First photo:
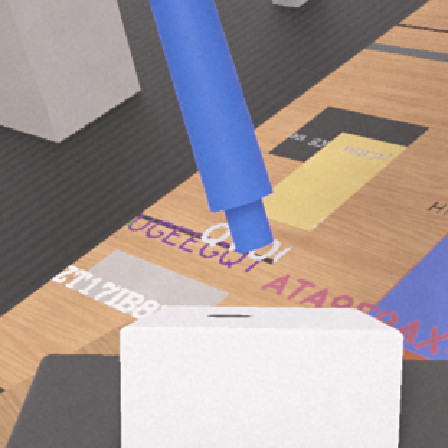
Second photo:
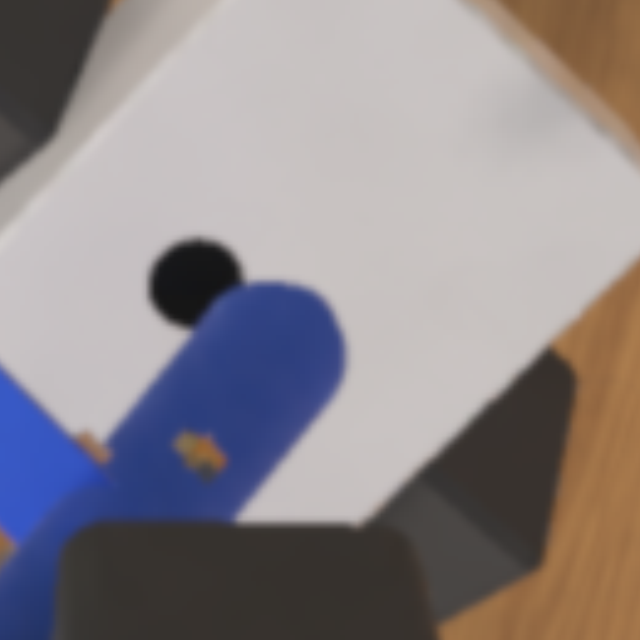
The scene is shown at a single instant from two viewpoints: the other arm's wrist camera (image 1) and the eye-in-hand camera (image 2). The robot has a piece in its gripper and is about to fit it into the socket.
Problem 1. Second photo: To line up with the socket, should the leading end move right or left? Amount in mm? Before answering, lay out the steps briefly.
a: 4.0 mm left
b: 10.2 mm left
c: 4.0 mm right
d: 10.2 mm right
Leading end at (294, 326), socket at (195, 284)
Gap along the axis ≈ 7.5 mm
Pushed straight in, it lands at (275, 274)
Its miss has a component of 78.9 px right
Scale that way ≈ 19.66 px/mm
Offset = 78.9 / 19.66 = 4.0 mm
Final answer: a
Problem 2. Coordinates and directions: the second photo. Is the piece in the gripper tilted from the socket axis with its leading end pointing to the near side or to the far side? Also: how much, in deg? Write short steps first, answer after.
Leading end at (294, 326)
30 mm back along its center line: (136, 521)
If it were straight, that would be at (390, 594)
The difference has a component of 127.0 px to the near side
At about 22.48 px/mm, that's 127.0 / 22.48 = 5.6 mm
Its rear end leans asin(5.6 / 30) = 11° that way, so its leading end points to the far side
Final answer: 11° to the far side
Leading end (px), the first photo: (255, 247)
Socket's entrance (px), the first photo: (229, 316)
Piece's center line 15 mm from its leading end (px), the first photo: (214, 110)
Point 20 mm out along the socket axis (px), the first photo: (231, 125)
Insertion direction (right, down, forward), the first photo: [-0.01, 0.98, 0.19]
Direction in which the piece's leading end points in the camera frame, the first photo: [0.29, 0.90, 0.33]
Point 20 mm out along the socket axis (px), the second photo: (238, 435)
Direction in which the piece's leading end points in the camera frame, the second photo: [0.33, -0.36, 0.87]
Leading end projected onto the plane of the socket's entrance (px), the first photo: (254, 314)
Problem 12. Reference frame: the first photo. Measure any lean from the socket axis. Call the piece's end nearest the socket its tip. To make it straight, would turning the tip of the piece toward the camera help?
Yes
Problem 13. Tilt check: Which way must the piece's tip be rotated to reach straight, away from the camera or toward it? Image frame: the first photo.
The tip must be rotated 9° toward the camera.
